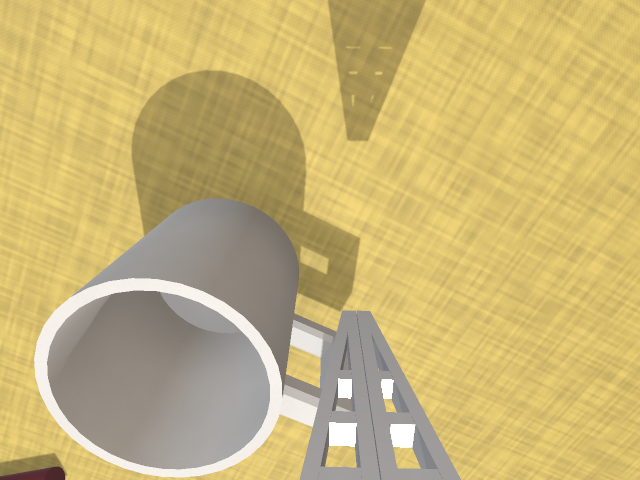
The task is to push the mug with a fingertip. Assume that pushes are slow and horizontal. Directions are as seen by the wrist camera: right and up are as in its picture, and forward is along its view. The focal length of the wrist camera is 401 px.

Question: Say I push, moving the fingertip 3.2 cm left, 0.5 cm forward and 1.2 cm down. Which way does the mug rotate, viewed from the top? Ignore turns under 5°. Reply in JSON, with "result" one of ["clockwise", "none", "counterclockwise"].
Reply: {"result": "none"}

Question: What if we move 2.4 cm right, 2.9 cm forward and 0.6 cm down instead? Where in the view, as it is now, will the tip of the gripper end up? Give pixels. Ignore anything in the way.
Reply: (413, 318)

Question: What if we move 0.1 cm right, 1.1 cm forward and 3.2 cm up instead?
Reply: (355, 211)

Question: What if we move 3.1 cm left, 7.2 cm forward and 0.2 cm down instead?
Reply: (275, 291)

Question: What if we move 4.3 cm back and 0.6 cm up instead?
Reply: (376, 331)

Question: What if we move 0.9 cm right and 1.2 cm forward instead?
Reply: (381, 310)

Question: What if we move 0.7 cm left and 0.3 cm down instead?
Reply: (332, 327)

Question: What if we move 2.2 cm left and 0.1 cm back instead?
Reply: (278, 318)

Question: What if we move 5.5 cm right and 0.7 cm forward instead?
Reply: (532, 313)
